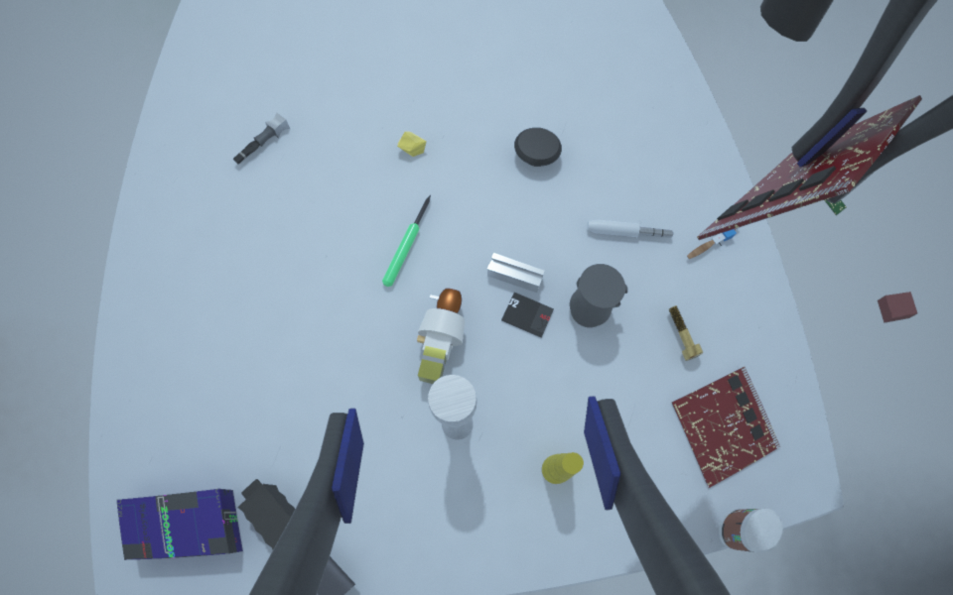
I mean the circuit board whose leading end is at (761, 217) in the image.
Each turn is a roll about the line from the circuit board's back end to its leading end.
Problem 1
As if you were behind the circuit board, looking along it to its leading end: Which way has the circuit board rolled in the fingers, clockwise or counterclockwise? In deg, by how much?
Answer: counterclockwise, 18°

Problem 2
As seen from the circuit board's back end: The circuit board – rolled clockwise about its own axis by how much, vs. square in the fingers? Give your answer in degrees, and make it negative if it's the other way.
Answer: -18

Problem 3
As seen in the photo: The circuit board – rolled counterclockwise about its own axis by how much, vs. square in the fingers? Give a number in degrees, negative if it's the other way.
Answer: -18

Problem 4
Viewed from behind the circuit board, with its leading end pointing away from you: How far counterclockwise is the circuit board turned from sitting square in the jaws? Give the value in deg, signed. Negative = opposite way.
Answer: 18
